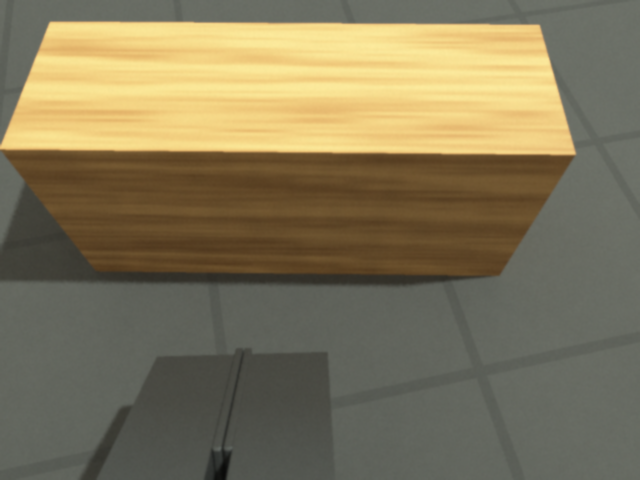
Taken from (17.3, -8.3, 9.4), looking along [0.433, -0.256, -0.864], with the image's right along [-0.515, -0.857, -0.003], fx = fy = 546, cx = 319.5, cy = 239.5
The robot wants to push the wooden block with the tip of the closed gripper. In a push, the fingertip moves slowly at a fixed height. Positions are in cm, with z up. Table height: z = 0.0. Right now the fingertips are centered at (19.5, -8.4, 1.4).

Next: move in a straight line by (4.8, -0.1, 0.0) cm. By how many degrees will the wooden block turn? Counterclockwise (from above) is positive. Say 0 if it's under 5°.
-25

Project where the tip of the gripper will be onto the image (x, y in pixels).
(134, 170)

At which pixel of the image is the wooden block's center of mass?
(295, 160)
